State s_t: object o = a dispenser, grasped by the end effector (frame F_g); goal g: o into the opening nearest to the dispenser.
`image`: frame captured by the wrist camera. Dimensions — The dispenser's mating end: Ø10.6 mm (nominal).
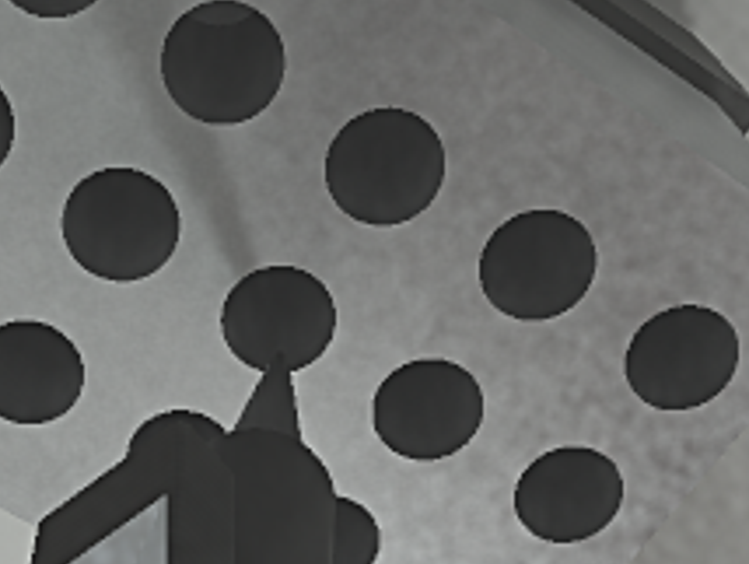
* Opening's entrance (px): x=278, y=320
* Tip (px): x=279, y=360
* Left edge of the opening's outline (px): x=221, y=326
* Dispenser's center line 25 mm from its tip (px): x=268, y=429
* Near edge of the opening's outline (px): x=273, y=266
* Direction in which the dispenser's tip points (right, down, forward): [0.09, -0.42, 0.90]
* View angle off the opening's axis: 22.3°
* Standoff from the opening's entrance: 0.0034 m
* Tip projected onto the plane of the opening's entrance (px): x=278, y=349

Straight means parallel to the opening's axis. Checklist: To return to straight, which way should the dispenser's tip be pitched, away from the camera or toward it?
The tip should be pitched 7.1° toward the camera.

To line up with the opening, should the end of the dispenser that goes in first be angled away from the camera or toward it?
toward

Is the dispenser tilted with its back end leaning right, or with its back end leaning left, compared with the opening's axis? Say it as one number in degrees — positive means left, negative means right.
4.3

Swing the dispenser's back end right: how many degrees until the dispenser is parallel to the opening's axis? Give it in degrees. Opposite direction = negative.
4.3

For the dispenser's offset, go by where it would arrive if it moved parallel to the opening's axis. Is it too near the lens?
No

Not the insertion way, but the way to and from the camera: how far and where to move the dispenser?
3.7 mm closer to the camera
